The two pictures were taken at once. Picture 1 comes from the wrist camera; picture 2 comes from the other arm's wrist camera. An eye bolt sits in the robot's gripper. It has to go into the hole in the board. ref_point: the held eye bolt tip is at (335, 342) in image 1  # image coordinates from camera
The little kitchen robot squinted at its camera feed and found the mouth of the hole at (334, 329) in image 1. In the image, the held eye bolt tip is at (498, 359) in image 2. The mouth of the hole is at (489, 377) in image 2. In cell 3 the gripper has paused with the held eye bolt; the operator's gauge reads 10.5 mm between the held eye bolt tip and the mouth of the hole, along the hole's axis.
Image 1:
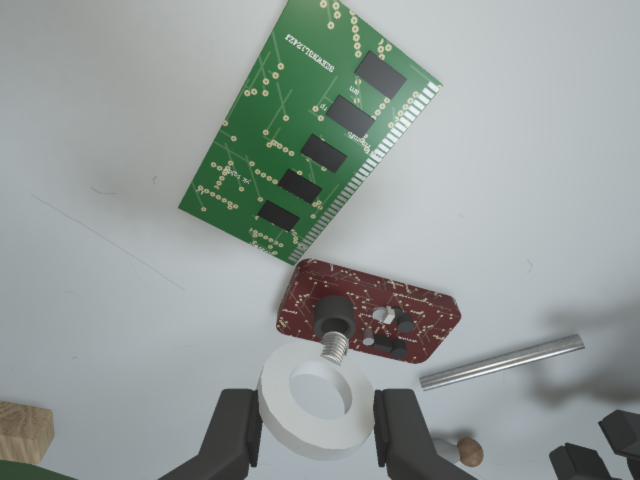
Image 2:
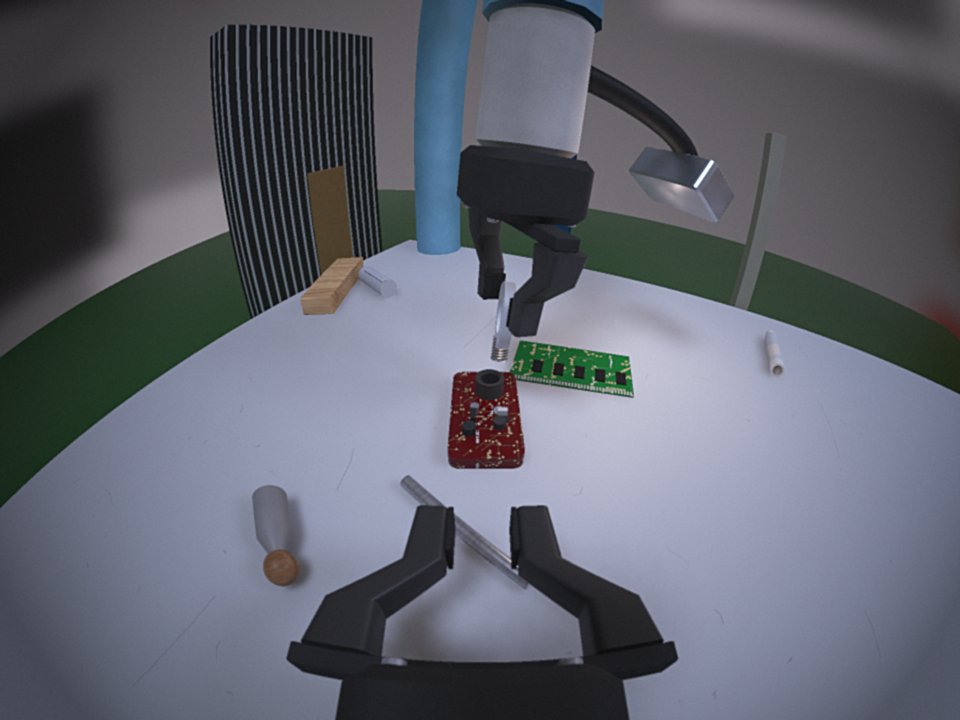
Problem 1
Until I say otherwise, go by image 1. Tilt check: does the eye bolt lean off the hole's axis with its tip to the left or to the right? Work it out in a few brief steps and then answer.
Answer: Tip at (335, 342)
30 mm back along its center line: (312, 408)
If it were straight, that would be at (339, 425)
The difference has a component of 25.3 px to the left
At about 3.47 px/mm, that's 25.3 / 3.47 = 7.3 mm
Its back end leans asin(7.3 / 30) = 14° that way, so its tip points to the right
Answer: Right
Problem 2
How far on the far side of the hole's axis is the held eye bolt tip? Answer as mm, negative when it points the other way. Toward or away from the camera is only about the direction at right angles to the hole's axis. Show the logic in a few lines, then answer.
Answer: Image 1: tip at (335, 342), hole at (334, 329)
Image 2: tip at (498, 359), hole at (489, 377)
Let g be the gap along the axis, d the offset away from image 1's camera, and s the offset to the right in image 1
s ≈ 0.1 mm
In image 1 it looks 4.5 mm out along the axis: 0.76 g + 0.65 d = 4.5
In image 2 it looks 9.7 mm out along the axis: 0.81 g - 0.25 d - 0.54 s = 9.7
Solving: g = 10.4 mm, d = -5.3 mm
Answer: -5.3
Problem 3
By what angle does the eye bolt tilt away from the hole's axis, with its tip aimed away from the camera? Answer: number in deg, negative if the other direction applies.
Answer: 13
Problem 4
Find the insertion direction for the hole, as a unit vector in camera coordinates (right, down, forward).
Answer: [0.00, -0.60, 0.80]
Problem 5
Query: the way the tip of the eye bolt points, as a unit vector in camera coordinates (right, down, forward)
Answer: [0.26, -0.40, 0.88]
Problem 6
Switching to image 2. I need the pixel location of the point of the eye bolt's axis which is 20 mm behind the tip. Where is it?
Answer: (503, 324)
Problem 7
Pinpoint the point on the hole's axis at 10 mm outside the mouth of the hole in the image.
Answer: (490, 362)
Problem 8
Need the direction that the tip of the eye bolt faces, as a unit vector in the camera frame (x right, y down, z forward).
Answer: [-0.12, 0.95, 0.28]
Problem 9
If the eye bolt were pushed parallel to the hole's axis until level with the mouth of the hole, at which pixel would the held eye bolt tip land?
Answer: (498, 375)
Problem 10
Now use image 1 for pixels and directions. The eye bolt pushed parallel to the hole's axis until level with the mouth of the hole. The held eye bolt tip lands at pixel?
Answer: (334, 319)
